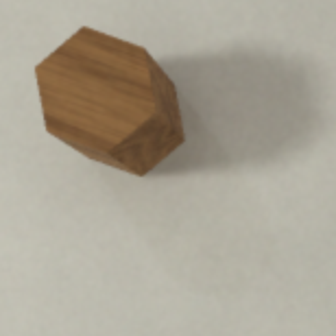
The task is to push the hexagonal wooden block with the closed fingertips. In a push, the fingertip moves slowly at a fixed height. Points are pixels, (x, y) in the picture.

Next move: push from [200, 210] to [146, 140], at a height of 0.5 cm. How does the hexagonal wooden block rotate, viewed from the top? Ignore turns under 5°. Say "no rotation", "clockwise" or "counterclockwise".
no rotation
